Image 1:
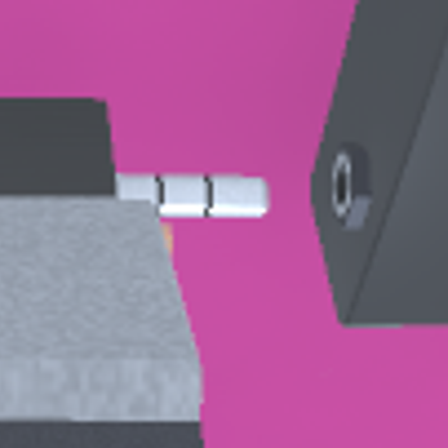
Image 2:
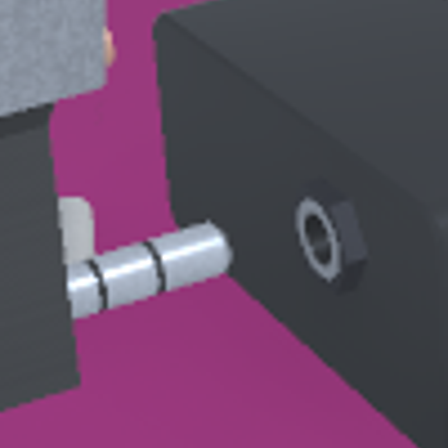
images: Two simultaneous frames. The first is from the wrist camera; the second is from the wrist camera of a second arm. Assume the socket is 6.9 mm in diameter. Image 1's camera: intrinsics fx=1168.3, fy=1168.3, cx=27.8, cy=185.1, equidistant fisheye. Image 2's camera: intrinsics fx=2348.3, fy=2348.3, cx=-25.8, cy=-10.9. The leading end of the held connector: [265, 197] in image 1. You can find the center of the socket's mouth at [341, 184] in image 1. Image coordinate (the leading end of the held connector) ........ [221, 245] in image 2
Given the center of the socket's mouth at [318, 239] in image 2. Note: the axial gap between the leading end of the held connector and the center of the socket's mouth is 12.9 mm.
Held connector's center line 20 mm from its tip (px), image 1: [137, 195]
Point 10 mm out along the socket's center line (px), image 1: [281, 183]
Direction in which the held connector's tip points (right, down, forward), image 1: [1.00, 0.02, 0.02]
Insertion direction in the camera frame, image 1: [1.00, 0.02, 0.02]
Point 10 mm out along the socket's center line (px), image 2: [245, 261]
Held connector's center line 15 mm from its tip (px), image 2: [108, 280]
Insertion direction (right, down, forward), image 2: [0.92, -0.24, 0.30]
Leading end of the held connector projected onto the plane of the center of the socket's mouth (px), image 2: [316, 216]
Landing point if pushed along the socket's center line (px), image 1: [345, 198]
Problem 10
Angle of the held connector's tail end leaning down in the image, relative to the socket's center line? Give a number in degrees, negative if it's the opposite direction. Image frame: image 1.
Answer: 0
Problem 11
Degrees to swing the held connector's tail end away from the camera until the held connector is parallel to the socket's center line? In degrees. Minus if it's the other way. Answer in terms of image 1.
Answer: 0
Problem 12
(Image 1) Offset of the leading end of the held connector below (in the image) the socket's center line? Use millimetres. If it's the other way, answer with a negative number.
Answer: 2.2
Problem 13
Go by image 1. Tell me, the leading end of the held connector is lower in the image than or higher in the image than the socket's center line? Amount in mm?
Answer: Lower, 2.2 mm
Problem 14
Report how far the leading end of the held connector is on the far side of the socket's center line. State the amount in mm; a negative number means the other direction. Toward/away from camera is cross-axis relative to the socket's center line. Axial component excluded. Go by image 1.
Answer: -2.2
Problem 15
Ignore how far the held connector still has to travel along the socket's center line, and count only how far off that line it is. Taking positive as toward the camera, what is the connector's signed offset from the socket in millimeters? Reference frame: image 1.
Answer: +2.2 mm
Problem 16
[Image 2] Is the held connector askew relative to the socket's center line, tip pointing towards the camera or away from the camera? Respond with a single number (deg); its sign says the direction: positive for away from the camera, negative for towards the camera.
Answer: 0
